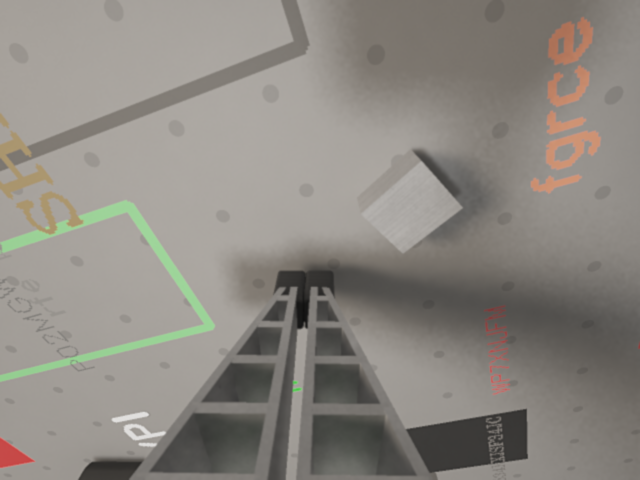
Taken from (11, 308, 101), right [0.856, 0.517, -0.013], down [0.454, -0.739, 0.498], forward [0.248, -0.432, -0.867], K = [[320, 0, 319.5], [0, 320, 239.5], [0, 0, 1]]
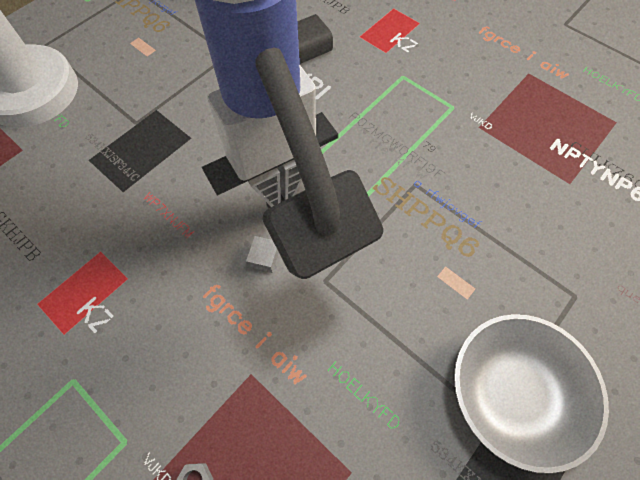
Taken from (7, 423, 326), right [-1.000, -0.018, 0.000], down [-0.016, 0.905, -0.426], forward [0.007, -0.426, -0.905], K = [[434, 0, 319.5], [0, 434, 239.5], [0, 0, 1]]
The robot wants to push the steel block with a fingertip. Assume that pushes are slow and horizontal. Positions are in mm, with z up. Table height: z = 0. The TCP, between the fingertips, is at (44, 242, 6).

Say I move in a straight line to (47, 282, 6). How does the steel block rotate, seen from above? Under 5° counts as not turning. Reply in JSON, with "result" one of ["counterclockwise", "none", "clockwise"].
{"result": "clockwise"}

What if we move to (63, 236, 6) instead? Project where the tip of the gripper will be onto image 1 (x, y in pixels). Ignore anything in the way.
(340, 313)

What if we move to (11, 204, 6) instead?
(187, 315)
